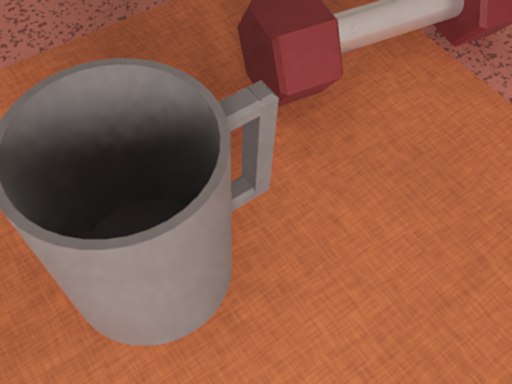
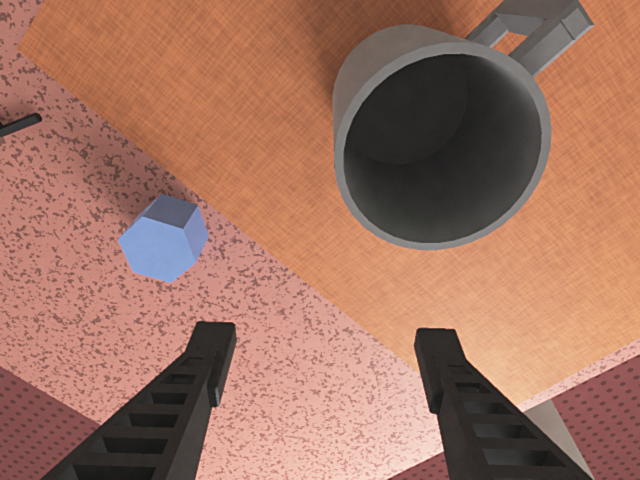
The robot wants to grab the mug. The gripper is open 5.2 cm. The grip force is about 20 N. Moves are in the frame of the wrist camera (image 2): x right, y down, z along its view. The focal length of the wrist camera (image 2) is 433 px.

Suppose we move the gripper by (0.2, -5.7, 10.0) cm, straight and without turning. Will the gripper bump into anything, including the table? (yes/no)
yes
